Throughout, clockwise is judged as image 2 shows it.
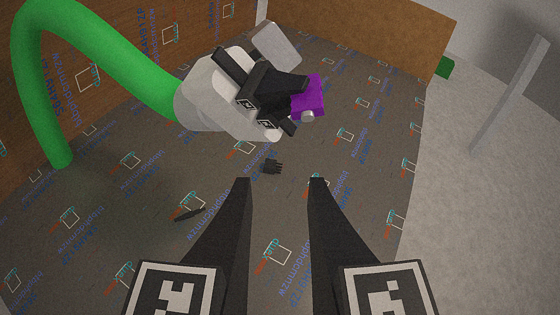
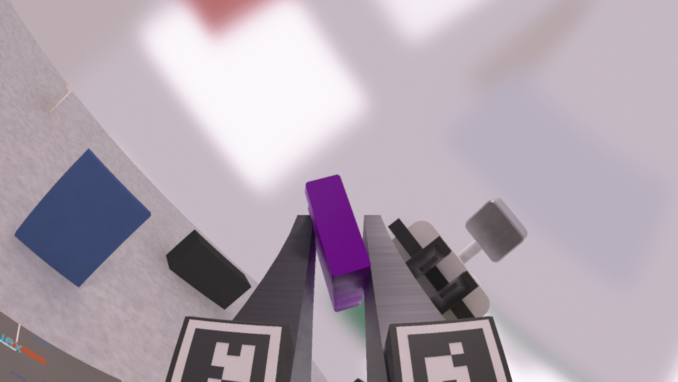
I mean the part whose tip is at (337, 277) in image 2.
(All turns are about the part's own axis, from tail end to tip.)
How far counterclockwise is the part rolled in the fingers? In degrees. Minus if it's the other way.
17
